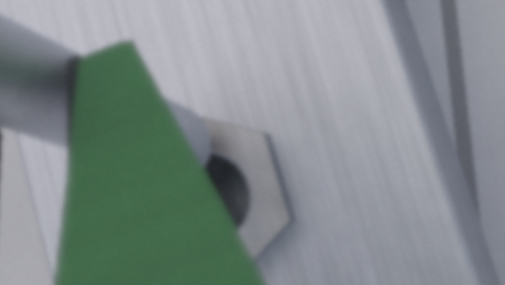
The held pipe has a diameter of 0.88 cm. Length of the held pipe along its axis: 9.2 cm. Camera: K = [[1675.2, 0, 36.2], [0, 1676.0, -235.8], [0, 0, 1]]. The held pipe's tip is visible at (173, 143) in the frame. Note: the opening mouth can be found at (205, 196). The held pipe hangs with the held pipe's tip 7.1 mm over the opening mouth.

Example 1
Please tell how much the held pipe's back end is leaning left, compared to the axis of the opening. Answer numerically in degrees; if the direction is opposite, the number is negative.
1
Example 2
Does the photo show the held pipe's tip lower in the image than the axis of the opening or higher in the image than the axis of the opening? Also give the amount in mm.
Higher, 5.9 mm
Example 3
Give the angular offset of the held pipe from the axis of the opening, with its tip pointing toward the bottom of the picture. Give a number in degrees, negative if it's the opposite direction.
4
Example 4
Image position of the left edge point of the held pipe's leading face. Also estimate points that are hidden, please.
(137, 144)
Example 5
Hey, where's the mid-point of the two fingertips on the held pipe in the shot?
(34, 95)
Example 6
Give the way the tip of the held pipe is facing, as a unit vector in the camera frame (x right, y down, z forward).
[0.33, 0.31, 0.89]
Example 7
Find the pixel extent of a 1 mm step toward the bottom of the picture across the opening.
8.8
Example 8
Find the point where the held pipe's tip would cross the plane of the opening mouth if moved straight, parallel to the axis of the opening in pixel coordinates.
(187, 145)
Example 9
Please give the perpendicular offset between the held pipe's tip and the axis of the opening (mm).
6.2 mm
